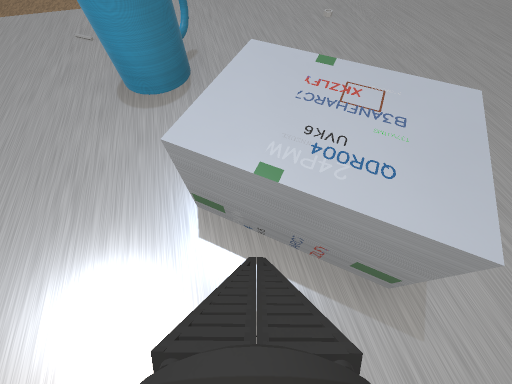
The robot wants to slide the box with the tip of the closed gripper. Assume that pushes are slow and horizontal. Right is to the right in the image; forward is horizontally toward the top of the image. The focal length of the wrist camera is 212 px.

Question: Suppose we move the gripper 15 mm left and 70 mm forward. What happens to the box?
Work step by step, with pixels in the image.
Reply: The push goes from [256, 270] to [234, 161].
In the image, it goes mostly up.
The center of mass is at [316, 157]. Projected to the push's height, it's at [319, 149].
The push's line passes left of the center of mass.
Pushing up, left of the center of mass, turns it clockwise.
Answer: It slides, and turns clockwise by about 20° (seen from above).

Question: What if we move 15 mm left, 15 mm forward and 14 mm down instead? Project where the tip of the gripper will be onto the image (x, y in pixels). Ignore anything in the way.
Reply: [232, 249]

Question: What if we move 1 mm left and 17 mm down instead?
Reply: [255, 276]

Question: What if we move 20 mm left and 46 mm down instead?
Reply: [228, 282]

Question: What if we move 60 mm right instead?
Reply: [374, 270]

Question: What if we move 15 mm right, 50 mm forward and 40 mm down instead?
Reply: [275, 212]

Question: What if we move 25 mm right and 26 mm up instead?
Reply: [318, 259]

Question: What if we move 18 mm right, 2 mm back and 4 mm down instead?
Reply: [290, 276]
